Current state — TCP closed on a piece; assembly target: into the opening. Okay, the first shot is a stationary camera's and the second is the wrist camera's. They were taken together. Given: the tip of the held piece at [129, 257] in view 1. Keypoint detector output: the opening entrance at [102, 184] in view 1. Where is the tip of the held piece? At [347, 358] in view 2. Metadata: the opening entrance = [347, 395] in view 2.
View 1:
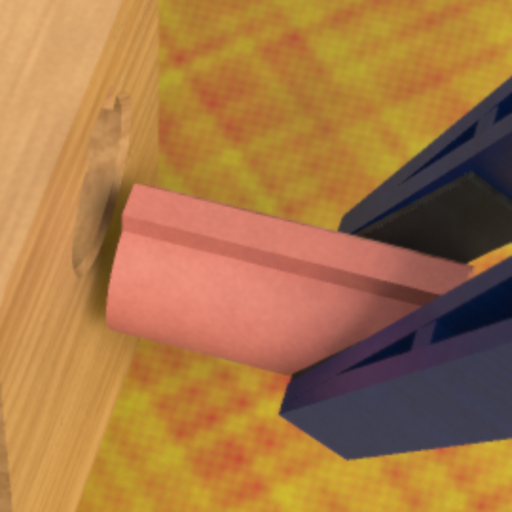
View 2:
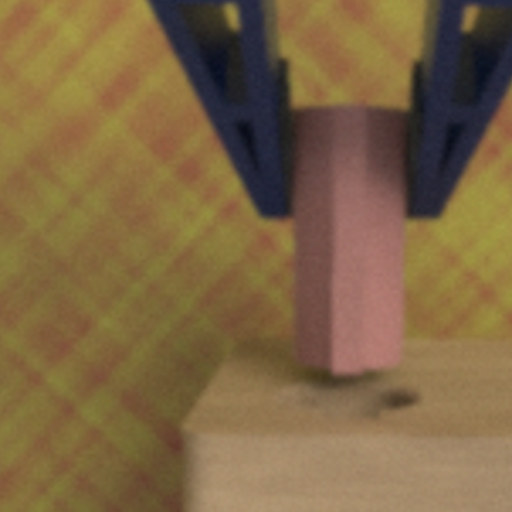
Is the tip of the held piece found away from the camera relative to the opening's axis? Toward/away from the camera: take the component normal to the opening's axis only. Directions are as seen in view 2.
Yes
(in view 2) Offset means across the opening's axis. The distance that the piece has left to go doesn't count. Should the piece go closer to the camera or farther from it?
Closer
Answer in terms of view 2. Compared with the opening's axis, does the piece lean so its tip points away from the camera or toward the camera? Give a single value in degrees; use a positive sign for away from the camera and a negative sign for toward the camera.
0
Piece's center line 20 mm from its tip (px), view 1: [285, 296]
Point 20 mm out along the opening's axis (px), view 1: [263, 224]
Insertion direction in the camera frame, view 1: [-0.96, -0.24, 0.15]
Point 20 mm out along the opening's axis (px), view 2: [348, 267]
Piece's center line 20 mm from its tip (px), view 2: [348, 240]
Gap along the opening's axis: 3.2 mm
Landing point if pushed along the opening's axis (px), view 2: [347, 377]
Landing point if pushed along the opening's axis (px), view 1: [104, 250]
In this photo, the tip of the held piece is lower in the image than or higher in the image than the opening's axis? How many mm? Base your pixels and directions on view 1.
7.8 mm lower
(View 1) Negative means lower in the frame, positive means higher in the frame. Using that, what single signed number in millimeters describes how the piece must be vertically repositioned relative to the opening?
+7.8 mm
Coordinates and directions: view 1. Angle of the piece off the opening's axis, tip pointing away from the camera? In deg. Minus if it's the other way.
0
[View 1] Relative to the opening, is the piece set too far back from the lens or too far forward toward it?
Too far back from the lens, 11.6 mm.
